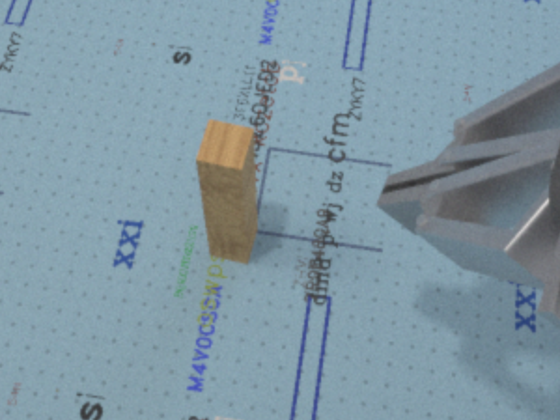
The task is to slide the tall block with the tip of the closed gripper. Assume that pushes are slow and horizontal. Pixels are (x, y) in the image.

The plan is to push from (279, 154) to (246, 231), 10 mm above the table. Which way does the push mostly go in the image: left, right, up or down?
down

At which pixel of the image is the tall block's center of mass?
(230, 197)

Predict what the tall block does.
It slides, and turns clockwise by about 45° (seen from above).
